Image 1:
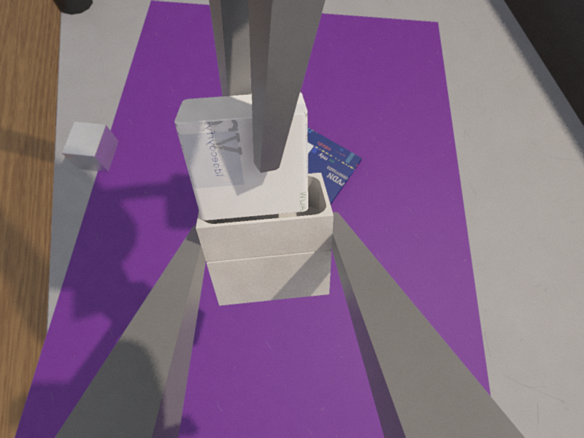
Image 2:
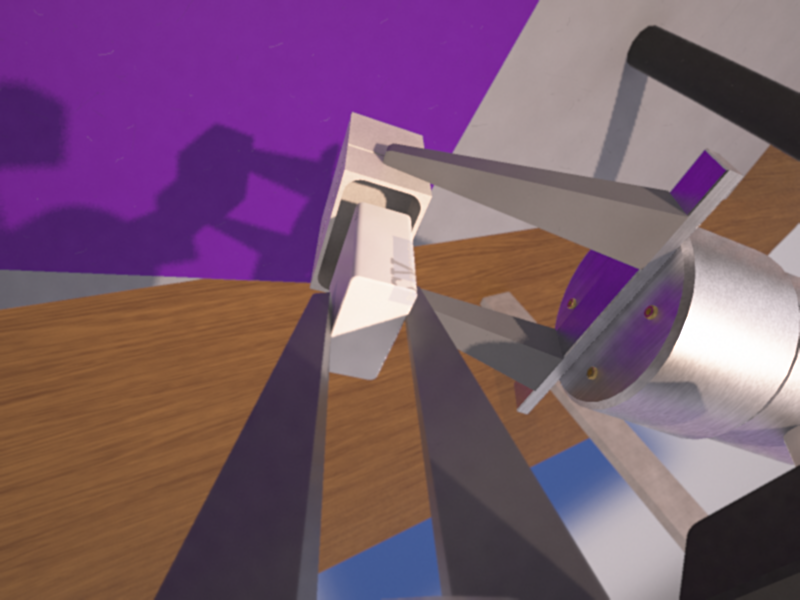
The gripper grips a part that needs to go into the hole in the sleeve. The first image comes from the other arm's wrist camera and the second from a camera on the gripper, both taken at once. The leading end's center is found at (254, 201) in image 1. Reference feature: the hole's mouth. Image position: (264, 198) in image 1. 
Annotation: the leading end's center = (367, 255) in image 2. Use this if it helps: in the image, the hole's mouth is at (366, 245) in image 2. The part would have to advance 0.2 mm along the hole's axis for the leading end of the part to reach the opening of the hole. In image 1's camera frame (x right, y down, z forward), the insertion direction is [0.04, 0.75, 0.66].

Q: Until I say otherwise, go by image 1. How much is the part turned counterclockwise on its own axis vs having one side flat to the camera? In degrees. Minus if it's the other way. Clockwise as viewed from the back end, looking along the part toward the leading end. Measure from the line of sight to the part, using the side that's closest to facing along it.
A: -4

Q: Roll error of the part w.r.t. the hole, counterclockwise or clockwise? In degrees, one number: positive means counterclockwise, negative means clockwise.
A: 0

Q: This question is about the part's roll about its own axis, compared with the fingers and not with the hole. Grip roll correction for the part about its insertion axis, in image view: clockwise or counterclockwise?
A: counterclockwise

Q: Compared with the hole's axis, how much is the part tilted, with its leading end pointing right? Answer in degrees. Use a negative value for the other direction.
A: 0

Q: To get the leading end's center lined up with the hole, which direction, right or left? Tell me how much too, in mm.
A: right, 3.7 mm

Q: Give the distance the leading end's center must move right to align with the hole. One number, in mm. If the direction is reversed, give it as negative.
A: 3.7

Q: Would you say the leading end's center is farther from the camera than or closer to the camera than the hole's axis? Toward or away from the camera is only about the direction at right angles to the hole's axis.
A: closer
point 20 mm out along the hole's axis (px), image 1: (258, 153)
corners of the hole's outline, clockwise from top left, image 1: (206, 184), (318, 174), (329, 213), (200, 225)
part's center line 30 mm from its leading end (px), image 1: (245, 129)
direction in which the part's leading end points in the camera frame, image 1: [0.04, 0.76, 0.65]
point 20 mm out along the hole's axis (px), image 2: (364, 283)
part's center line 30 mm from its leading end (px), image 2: (365, 314)
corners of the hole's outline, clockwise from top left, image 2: (348, 175), (426, 198), (380, 302), (314, 286)
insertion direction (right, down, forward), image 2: [-0.03, -0.67, 0.74]
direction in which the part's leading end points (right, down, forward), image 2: [-0.03, -0.67, 0.74]
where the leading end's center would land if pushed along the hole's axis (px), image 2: (367, 255)
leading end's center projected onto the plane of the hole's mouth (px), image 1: (254, 201)
